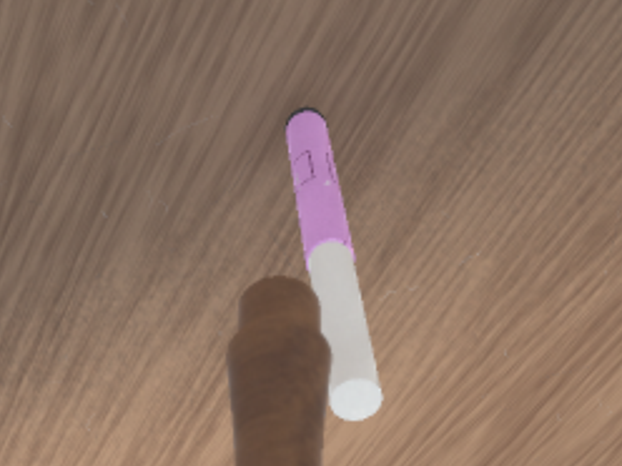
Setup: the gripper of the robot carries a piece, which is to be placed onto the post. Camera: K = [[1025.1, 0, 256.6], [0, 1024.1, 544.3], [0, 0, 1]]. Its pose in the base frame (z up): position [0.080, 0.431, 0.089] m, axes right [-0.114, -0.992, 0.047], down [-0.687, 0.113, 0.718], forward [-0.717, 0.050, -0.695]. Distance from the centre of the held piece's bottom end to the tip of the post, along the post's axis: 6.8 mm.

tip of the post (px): [356, 400]
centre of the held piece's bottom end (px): [279, 309]
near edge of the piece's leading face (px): [272, 275]
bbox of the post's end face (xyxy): [330, 378, 381, 420]
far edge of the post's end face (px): [358, 420]
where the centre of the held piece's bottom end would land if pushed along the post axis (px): [277, 290]
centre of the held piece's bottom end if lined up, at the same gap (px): [359, 420]
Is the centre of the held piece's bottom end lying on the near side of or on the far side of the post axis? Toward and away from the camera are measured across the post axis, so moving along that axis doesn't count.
near side
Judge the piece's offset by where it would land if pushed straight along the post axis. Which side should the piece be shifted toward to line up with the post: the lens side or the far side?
the far side
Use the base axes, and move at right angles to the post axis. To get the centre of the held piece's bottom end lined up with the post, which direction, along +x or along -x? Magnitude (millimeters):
-x, 29.5 mm
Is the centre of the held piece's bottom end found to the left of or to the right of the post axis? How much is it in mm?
left, 12.6 mm
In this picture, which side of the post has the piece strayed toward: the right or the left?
It has strayed toward the left.
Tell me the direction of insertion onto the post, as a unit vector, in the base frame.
[0.00, 0.00, -1.00]
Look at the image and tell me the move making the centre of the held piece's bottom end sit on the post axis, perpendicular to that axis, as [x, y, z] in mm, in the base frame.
[-29.5, -14.2, 0.0]
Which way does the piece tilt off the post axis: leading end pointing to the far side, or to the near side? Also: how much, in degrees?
near side, 3°
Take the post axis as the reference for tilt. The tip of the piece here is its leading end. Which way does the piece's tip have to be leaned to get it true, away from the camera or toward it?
Away
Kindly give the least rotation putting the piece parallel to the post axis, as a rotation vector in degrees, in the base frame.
[4, 3, 0]
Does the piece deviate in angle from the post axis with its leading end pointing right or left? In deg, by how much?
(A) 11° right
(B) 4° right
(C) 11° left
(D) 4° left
B
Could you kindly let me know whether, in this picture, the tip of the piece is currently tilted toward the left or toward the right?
The tip is tilted toward the right.
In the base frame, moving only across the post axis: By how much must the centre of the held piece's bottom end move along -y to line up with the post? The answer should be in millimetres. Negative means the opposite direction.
14.2
